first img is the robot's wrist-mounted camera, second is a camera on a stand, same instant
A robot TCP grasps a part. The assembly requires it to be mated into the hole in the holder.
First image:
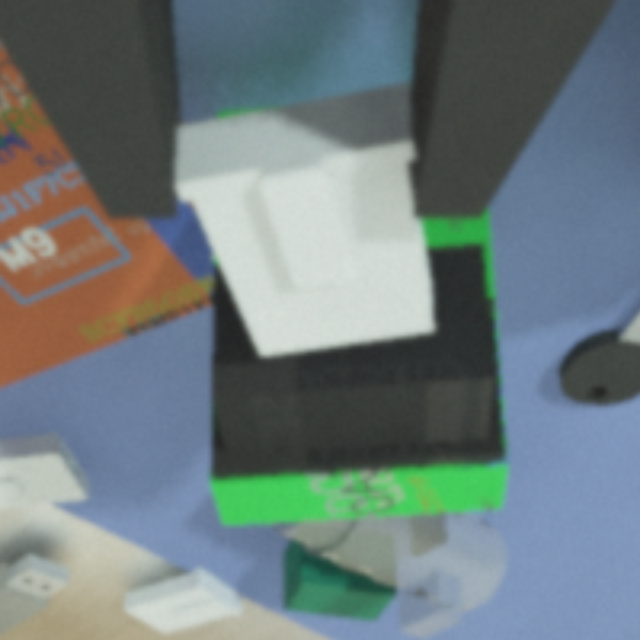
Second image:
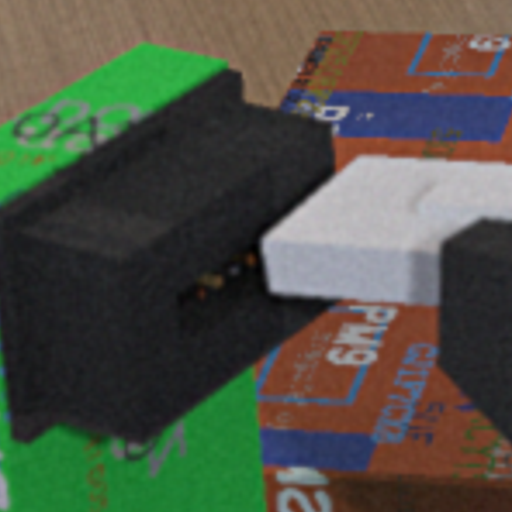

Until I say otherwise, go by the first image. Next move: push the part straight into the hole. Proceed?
No. Swing the part's tail end 7 deg right and 6 deg away from the camera, pivoting on its leading end. Move the part 7.8 mm away from the camera. Then slide it straight in.
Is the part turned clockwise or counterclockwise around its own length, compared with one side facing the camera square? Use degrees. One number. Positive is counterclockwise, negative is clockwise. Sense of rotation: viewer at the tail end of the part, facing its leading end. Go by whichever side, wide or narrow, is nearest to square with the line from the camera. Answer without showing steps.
-13
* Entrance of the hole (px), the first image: (349, 319)
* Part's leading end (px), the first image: (345, 323)
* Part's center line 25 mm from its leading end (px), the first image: (293, 146)
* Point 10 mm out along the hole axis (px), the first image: (343, 253)
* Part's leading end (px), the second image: (313, 222)
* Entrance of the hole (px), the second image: (240, 279)
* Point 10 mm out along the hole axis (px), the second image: (331, 304)
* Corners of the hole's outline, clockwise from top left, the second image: (175, 295), (297, 211), (301, 265), (181, 351)
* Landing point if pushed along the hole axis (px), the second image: (233, 202)
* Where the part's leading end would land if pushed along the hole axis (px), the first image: (350, 376)
